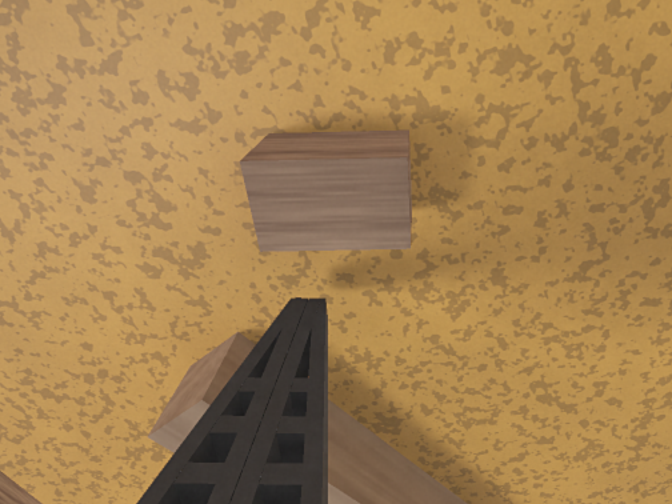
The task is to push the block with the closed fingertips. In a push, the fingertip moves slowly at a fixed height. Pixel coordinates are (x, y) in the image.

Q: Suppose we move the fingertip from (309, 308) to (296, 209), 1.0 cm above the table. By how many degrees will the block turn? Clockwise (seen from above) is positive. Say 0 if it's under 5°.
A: 17

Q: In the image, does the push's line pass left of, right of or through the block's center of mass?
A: Left of it

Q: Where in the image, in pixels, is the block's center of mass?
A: (337, 188)
